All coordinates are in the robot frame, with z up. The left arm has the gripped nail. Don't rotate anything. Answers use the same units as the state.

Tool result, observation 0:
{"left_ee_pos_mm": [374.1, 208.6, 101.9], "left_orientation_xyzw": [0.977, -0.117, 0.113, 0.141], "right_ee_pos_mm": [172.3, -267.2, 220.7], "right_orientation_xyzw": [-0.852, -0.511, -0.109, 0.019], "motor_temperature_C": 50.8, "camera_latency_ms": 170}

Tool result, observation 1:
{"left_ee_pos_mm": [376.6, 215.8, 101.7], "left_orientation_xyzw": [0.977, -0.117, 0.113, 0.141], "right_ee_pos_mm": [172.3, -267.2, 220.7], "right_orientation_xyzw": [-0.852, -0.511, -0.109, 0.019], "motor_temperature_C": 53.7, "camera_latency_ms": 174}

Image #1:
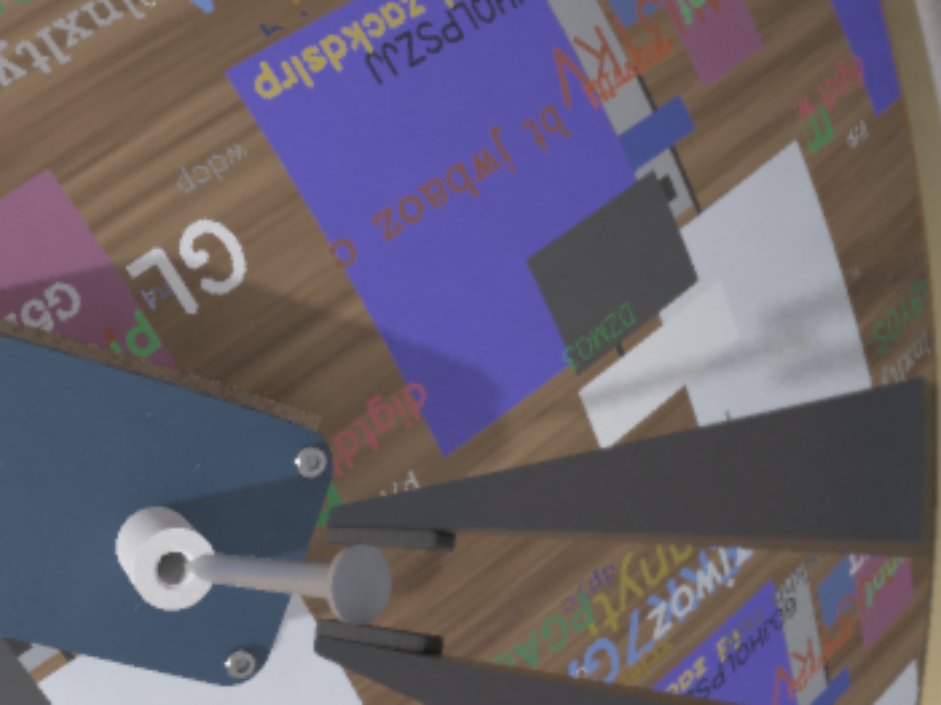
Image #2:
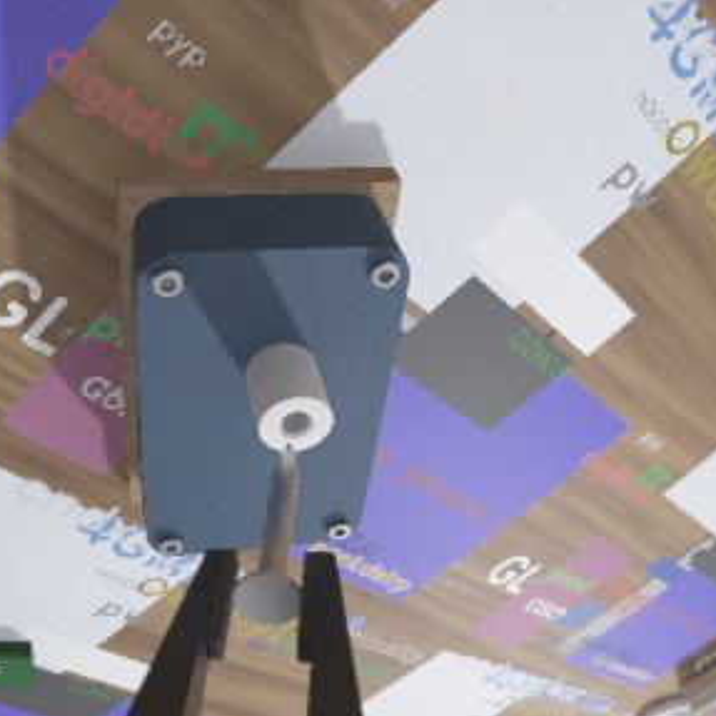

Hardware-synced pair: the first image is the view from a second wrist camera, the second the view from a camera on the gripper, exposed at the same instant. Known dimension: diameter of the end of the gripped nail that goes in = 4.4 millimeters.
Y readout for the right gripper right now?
-267.2
